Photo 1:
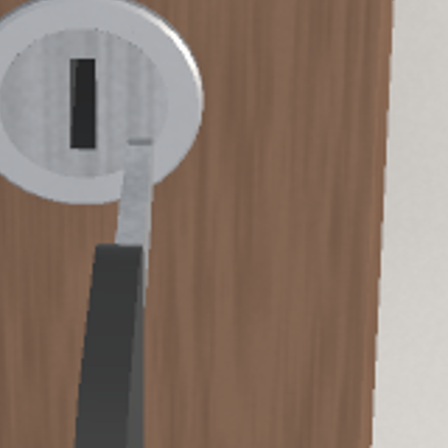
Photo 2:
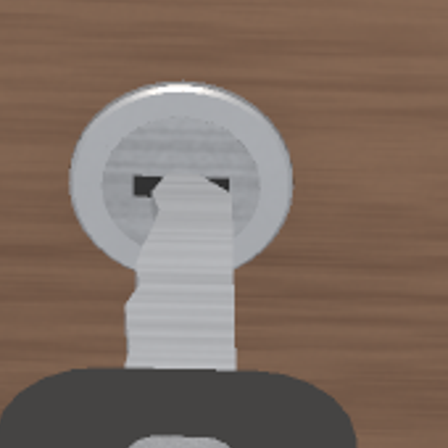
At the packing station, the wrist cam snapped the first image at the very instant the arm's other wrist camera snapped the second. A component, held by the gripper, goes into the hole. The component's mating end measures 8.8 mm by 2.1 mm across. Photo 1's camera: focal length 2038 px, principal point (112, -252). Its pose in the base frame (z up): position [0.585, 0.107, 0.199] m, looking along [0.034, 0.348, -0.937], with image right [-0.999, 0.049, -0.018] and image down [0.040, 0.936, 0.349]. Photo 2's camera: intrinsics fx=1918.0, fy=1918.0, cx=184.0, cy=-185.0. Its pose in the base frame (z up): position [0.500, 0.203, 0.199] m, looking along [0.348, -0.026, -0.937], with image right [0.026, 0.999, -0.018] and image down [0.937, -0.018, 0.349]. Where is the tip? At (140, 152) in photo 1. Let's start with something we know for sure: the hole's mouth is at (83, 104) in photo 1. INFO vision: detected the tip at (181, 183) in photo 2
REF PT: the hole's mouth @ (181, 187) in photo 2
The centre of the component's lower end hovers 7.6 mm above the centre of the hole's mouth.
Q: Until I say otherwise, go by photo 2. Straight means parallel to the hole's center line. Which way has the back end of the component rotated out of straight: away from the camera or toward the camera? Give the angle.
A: Away from the camera, 2°
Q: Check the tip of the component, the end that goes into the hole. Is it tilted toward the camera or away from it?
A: Toward the camera
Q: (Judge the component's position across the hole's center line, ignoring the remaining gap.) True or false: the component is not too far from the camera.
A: True
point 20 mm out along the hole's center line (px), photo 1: (74, 236)
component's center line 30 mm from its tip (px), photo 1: (120, 385)
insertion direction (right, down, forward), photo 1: [0.02, -0.35, 0.94]
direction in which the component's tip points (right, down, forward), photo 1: [0.06, -0.36, 0.93]
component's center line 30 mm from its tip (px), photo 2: (176, 411)
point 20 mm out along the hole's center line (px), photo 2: (176, 314)
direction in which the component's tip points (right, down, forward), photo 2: [0.01, -0.39, 0.92]
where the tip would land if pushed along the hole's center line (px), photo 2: (183, 139)
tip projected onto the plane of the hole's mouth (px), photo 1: (141, 105)
